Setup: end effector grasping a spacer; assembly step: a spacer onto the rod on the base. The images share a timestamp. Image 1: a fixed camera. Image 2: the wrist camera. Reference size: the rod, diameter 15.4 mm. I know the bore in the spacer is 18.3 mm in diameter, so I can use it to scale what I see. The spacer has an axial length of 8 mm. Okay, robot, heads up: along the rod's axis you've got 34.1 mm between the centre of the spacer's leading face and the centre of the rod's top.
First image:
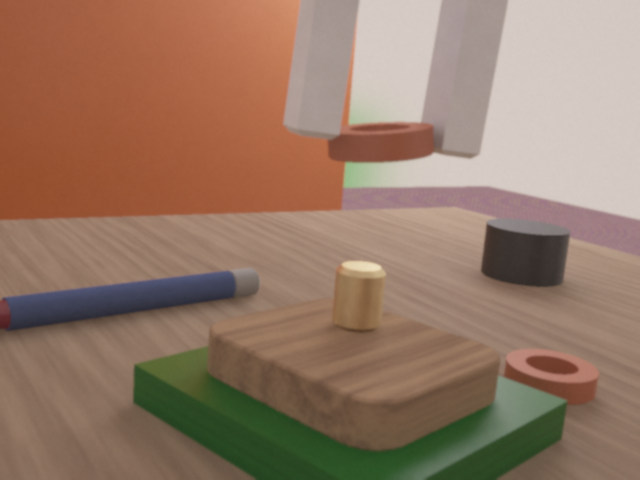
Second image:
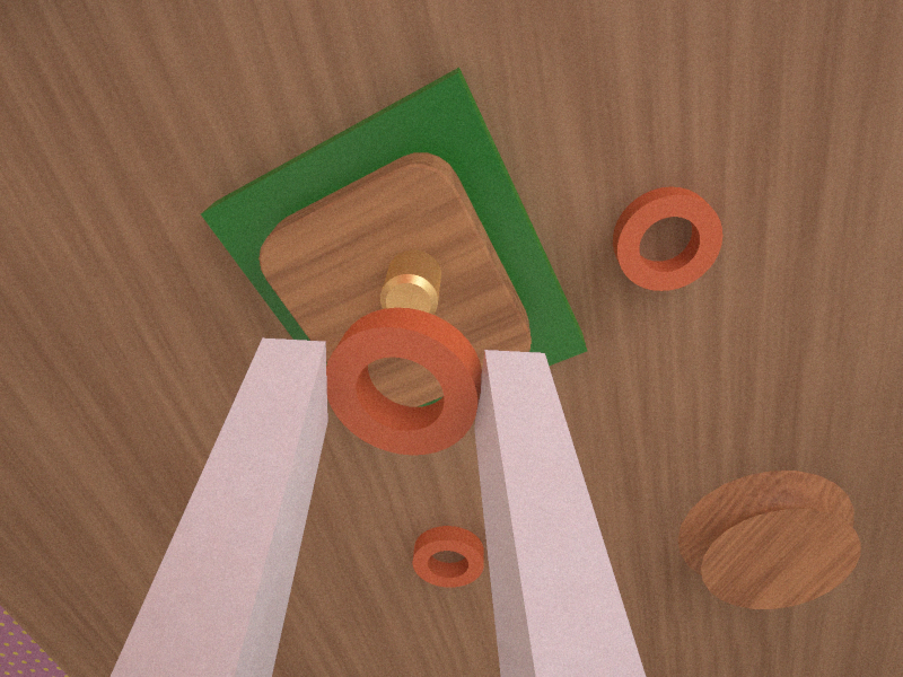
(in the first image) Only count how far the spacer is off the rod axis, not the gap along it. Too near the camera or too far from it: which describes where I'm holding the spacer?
Too far from it.
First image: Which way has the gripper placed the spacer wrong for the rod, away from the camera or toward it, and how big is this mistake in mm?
Away from the camera, 2.8 mm.
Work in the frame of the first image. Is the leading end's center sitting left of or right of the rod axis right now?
right
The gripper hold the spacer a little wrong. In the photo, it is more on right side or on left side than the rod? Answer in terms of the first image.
Right side
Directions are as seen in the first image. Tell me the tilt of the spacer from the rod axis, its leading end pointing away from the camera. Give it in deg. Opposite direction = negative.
3
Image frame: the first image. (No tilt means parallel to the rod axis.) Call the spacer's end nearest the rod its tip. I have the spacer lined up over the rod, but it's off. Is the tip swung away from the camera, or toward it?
Away from the camera.
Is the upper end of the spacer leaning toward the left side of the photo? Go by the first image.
Yes
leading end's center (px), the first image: (380, 154)
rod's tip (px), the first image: (361, 266)
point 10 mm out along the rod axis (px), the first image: (364, 234)
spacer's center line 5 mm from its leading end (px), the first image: (380, 138)
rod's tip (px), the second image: (408, 303)
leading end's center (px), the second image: (409, 372)
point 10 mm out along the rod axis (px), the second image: (404, 322)
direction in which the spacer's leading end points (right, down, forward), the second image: [0.17, -0.51, 0.84]
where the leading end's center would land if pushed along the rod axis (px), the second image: (422, 298)
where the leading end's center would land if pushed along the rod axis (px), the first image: (370, 264)
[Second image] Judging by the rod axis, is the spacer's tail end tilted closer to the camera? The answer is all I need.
no
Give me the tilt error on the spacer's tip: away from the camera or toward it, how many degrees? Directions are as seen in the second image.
Toward the camera, 2°
